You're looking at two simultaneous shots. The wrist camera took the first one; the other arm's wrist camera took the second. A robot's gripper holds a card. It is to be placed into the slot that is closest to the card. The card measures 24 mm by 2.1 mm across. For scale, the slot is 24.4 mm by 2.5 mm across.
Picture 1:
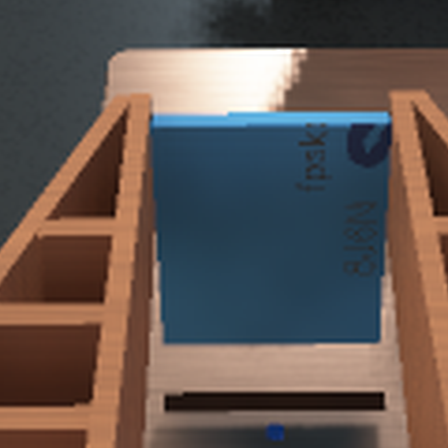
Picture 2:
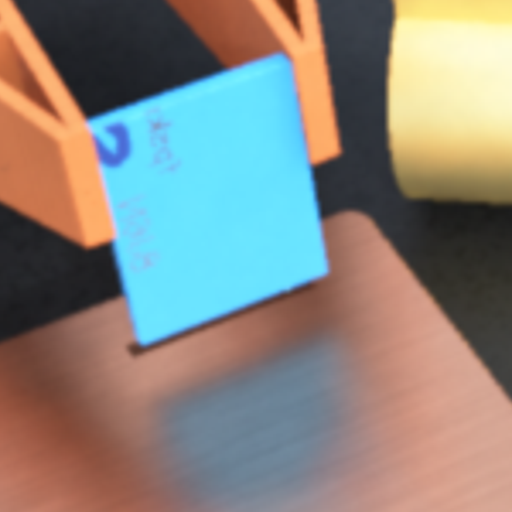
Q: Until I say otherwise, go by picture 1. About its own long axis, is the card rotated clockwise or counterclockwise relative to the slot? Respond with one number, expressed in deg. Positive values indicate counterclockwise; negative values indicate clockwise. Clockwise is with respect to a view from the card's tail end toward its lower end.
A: 0

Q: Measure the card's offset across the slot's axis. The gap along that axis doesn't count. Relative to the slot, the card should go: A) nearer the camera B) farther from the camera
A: A

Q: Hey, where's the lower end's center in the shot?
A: (271, 338)

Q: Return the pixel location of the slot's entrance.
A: (274, 401)

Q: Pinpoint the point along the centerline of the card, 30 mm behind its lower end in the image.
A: (270, 133)

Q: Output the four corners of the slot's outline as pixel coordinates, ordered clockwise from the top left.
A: (164, 393), (384, 391), (386, 410), (163, 412)

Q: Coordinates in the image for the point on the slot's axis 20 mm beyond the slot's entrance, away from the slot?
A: (274, 273)

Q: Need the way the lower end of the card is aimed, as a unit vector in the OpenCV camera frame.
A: [0.01, 0.86, 0.51]

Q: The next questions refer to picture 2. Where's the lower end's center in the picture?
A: (232, 304)

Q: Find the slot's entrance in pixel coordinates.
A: (222, 315)

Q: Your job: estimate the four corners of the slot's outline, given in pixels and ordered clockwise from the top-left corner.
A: (125, 345), (309, 274), (318, 285), (132, 358)

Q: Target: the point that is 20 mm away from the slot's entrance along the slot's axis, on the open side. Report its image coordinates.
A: (195, 189)

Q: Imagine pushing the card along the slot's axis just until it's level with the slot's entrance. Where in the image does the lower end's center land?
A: (239, 335)

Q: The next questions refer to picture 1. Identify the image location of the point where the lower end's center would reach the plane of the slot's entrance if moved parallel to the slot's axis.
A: (271, 369)

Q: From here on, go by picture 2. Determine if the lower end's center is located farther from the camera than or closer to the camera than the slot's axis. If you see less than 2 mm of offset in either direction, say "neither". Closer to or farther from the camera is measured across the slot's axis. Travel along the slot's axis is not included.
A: closer

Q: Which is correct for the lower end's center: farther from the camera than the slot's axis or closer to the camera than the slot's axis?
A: closer
